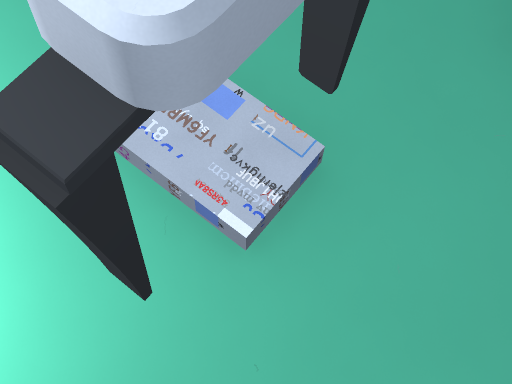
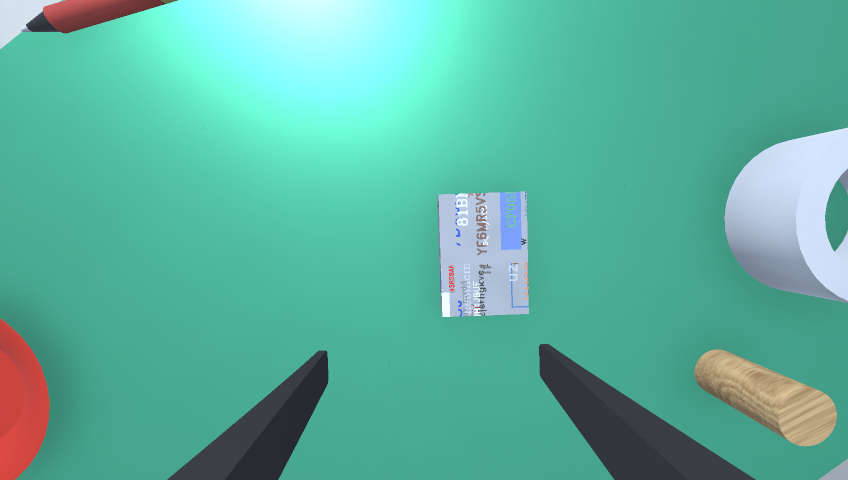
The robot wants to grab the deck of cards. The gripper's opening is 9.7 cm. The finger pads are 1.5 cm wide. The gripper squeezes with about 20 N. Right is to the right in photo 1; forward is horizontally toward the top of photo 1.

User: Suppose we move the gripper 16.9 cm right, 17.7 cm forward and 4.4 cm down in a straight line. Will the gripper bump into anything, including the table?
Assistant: No
